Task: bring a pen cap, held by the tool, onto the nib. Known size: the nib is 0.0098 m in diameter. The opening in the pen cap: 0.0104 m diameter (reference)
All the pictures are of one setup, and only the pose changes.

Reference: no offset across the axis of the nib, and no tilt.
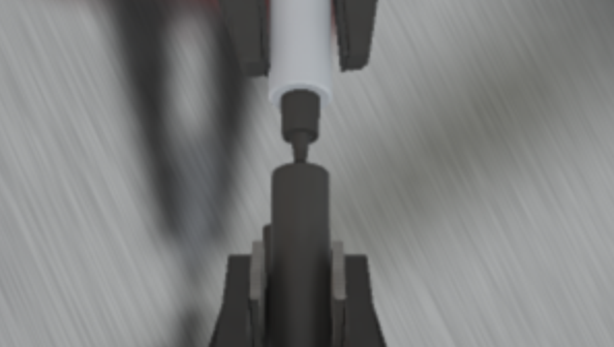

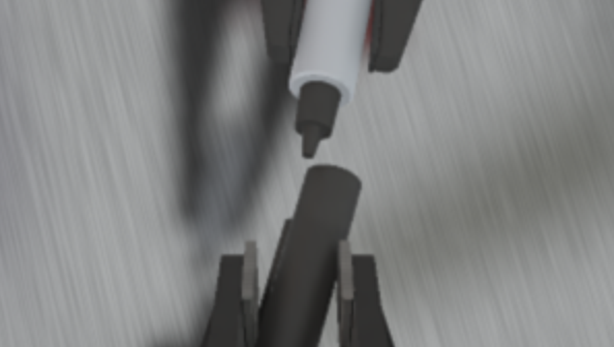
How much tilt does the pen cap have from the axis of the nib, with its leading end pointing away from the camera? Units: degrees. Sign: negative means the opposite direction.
0
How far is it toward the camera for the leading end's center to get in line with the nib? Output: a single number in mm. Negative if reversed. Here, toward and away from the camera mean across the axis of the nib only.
7.0
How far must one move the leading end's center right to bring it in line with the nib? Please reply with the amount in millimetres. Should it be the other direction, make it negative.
-6.9
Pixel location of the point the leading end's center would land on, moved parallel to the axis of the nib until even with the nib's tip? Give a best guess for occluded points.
(334, 175)
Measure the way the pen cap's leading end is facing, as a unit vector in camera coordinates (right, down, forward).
[0.26, -0.92, 0.28]

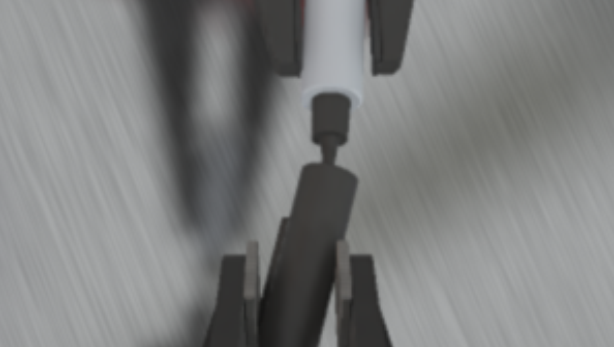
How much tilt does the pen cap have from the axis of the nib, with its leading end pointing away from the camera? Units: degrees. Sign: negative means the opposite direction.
-3
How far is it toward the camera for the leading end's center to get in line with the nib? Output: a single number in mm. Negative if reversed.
-2.4
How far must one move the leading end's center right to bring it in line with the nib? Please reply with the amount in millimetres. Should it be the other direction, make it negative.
-0.5
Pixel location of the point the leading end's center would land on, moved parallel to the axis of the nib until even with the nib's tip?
(330, 160)
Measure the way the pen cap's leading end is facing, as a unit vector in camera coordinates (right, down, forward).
[0.24, -0.95, 0.19]

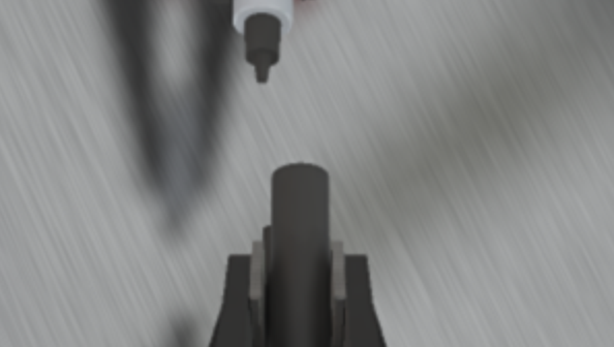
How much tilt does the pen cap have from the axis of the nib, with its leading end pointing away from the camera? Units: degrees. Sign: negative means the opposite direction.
2
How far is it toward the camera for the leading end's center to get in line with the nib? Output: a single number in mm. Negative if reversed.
-6.1
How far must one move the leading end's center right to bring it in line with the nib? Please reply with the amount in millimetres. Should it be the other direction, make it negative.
-9.4
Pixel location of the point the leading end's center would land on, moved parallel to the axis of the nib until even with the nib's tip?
(300, 67)
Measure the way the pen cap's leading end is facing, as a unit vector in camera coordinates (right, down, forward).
[0.00, -0.95, 0.30]

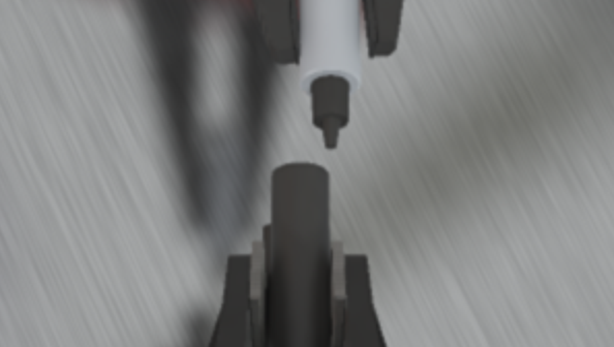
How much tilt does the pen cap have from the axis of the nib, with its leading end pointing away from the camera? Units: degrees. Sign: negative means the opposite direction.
0
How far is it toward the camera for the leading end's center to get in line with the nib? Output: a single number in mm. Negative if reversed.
-2.9
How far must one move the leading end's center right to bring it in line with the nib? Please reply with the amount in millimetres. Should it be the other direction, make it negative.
7.2
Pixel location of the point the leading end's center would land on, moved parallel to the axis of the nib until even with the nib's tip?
(300, 141)
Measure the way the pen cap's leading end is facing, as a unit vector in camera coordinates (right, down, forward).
[0.00, -0.96, 0.26]

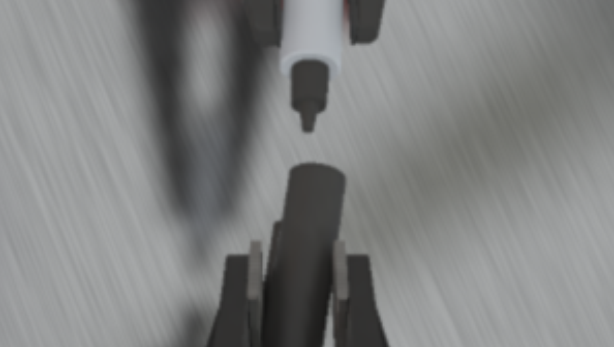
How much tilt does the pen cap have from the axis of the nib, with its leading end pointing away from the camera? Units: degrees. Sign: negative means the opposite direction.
0
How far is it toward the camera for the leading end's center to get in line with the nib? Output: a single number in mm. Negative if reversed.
-2.1
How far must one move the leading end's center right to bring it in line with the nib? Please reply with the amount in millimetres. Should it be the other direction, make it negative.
-2.8
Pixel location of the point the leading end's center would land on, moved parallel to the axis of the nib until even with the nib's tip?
(319, 126)
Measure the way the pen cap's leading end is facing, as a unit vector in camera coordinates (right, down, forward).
[0.14, -0.95, 0.27]

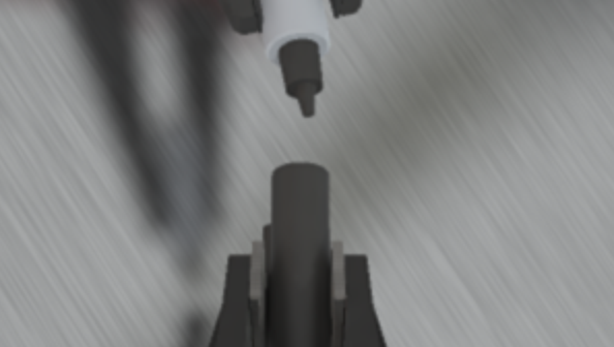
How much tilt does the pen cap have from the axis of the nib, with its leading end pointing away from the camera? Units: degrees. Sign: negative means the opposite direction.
1
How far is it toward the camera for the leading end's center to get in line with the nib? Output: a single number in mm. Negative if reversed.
7.7
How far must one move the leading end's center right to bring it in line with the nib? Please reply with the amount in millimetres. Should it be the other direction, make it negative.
4.1
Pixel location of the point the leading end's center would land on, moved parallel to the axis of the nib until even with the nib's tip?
(294, 133)
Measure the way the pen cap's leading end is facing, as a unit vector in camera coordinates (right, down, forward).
[0.00, -0.96, 0.26]
